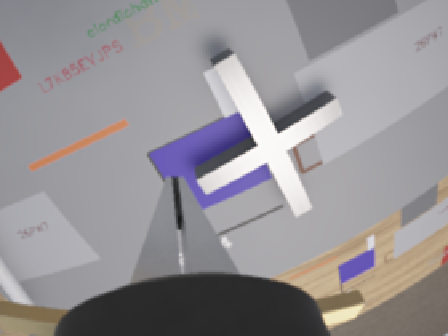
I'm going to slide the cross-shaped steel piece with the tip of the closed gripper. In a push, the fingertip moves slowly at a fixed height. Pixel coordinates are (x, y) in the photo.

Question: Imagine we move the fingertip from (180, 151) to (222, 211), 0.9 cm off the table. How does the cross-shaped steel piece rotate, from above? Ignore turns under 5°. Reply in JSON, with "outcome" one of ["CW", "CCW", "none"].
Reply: {"outcome": "CCW"}
